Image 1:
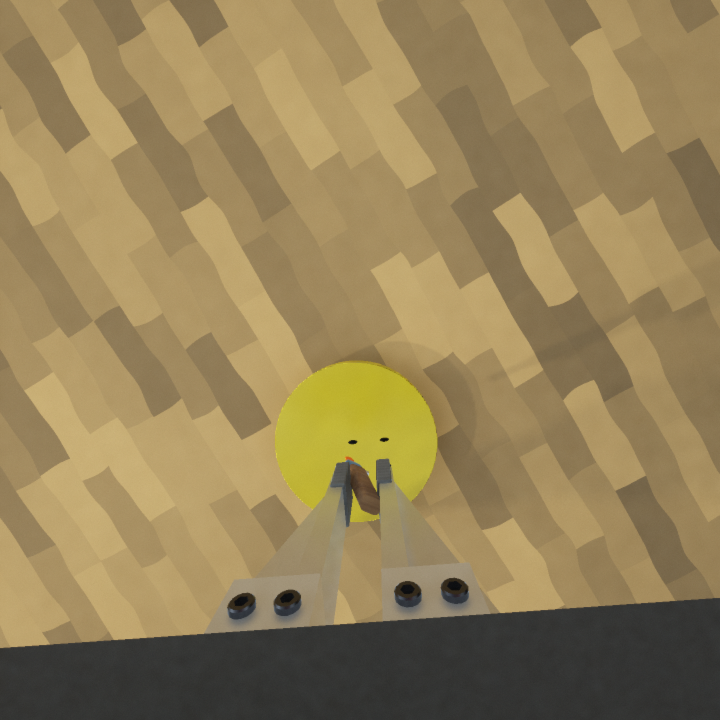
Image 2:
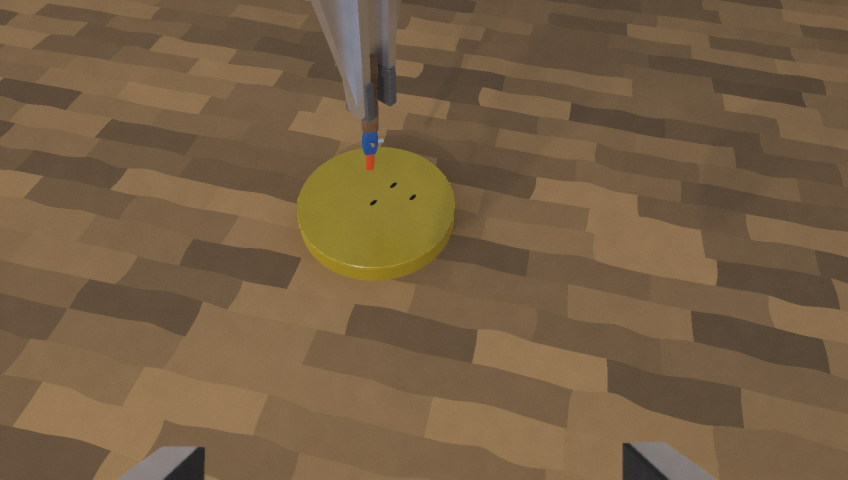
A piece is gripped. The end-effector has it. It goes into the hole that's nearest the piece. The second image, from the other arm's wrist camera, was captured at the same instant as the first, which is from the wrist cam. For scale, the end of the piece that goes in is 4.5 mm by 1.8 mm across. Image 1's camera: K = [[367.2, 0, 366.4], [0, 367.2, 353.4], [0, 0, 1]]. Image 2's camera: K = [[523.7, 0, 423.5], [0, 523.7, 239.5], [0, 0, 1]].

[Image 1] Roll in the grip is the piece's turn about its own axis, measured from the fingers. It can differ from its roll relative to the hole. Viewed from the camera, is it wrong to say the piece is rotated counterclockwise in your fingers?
Yes

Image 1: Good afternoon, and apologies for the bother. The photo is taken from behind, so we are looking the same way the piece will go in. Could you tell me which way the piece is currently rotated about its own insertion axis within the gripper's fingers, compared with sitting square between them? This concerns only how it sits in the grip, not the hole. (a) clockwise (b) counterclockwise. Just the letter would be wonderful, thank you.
a

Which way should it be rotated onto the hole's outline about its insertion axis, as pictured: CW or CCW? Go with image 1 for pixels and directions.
CCW

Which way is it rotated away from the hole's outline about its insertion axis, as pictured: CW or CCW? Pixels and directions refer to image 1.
CW

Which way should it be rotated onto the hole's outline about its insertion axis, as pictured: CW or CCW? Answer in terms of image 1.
CCW

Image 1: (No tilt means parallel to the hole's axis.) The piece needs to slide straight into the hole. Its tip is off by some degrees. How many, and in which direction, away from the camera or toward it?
8 degrees, away from the camera.

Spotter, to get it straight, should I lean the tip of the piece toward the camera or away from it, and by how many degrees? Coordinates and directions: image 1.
Toward the camera, 8°

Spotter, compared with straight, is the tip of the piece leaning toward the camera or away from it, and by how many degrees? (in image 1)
Away from the camera, 8°

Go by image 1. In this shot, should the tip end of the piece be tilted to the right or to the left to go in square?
It should be tilted to the right.
